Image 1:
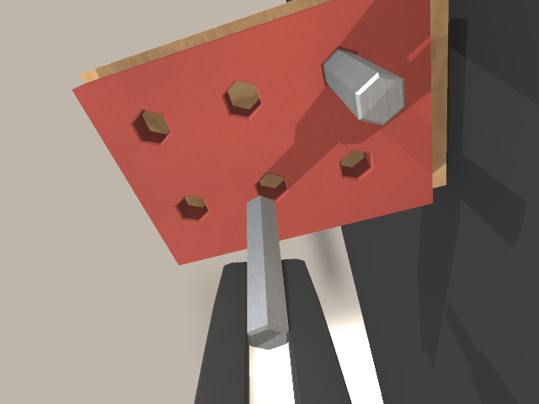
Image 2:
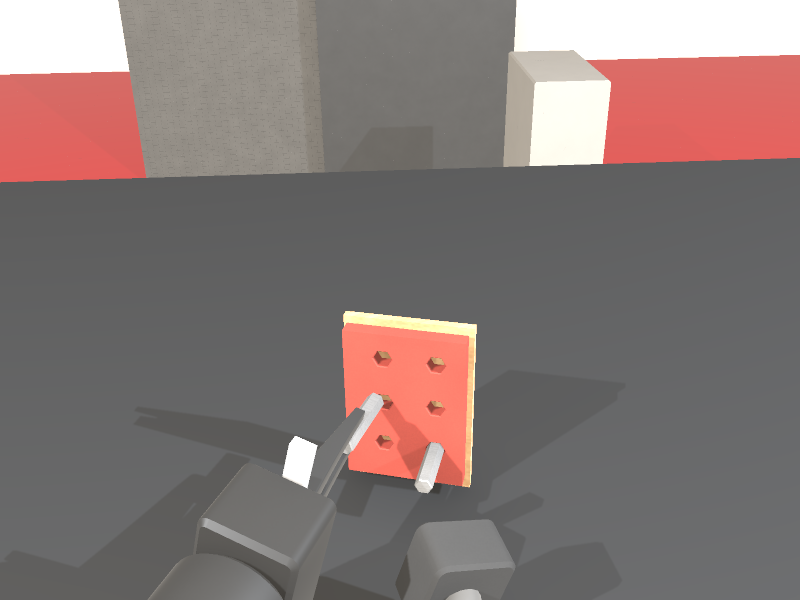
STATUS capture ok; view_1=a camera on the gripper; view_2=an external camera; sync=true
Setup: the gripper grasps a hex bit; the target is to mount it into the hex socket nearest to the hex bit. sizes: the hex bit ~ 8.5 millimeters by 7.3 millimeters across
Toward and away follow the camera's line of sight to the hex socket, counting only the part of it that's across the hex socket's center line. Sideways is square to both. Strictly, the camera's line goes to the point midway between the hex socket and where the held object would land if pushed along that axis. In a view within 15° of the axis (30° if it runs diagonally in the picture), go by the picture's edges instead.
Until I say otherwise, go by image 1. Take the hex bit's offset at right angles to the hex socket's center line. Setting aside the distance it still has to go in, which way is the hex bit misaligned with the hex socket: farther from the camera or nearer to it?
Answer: Farther

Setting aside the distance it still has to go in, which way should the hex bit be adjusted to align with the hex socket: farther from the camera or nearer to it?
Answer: Nearer

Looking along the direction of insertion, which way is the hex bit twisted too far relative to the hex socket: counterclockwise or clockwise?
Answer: clockwise

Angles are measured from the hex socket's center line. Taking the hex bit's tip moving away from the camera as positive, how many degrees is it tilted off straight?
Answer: -6°

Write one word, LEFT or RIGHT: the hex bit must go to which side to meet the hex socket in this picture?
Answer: RIGHT
